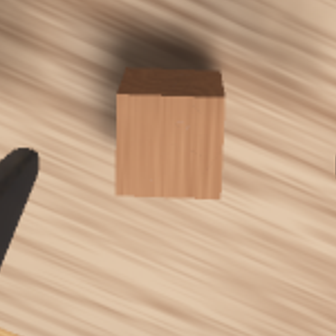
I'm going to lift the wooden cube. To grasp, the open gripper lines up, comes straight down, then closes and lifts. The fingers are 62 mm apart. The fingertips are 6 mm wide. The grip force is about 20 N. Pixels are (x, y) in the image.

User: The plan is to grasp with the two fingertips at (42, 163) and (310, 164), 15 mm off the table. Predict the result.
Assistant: It's held firmly, and lifts cleanly.
